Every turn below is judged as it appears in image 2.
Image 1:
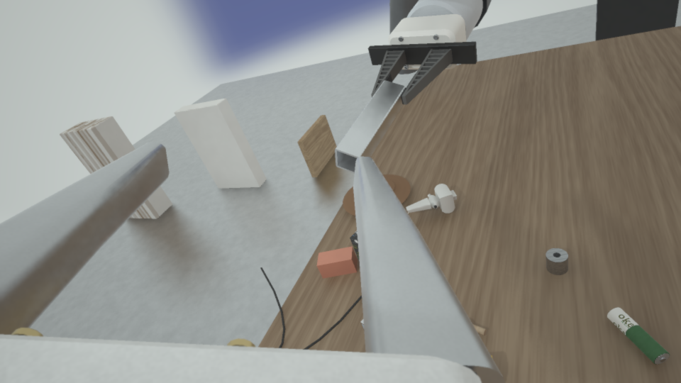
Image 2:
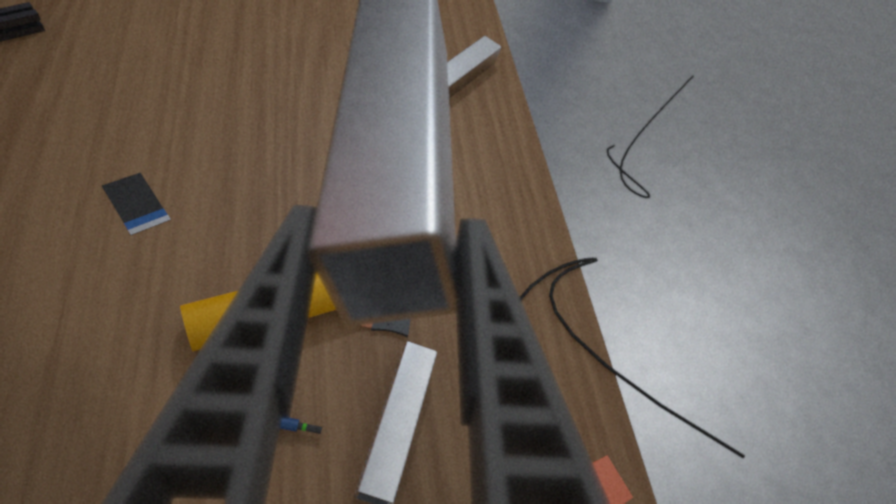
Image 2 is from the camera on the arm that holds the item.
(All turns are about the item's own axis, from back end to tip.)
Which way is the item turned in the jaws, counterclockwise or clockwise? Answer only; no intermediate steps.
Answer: counterclockwise
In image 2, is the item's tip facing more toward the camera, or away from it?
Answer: away
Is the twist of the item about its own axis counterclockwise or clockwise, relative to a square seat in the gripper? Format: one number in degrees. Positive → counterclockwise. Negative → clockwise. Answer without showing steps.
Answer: 17
